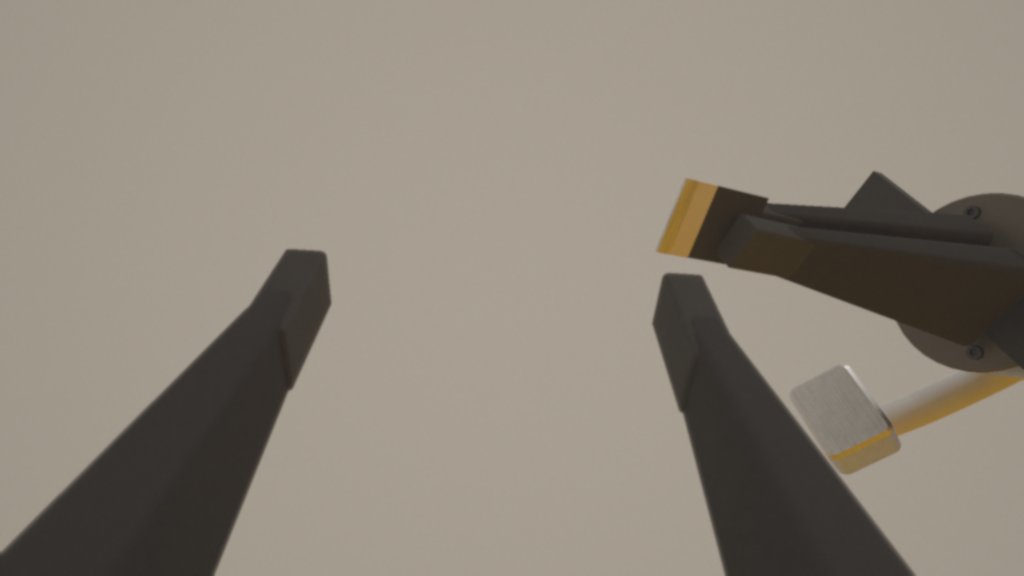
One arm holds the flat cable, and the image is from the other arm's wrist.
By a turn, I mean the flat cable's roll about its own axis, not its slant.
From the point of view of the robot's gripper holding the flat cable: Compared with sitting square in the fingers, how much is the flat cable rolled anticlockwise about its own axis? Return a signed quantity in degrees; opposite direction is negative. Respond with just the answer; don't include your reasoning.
-14
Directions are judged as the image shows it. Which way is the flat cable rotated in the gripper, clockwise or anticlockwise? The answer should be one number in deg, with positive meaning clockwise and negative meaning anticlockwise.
-14
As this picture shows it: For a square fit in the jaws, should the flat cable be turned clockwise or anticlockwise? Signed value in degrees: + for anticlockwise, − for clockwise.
-14
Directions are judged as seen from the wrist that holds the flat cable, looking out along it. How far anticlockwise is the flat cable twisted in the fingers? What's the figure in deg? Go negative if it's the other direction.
-14
